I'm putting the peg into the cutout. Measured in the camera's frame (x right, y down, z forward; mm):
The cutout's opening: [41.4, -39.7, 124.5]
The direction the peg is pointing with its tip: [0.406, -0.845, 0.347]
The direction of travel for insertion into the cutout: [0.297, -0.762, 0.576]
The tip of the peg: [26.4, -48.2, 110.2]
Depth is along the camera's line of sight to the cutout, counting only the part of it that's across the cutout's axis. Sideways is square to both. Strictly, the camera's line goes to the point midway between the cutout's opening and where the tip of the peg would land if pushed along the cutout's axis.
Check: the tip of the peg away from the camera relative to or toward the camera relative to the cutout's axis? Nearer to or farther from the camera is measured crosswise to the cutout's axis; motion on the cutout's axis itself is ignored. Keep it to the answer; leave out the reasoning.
Toward
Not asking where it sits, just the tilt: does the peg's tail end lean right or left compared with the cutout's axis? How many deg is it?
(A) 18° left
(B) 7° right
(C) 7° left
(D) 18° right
C
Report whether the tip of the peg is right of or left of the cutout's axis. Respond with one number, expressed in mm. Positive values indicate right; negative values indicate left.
-13.5
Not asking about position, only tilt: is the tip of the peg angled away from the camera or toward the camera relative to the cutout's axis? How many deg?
13° toward
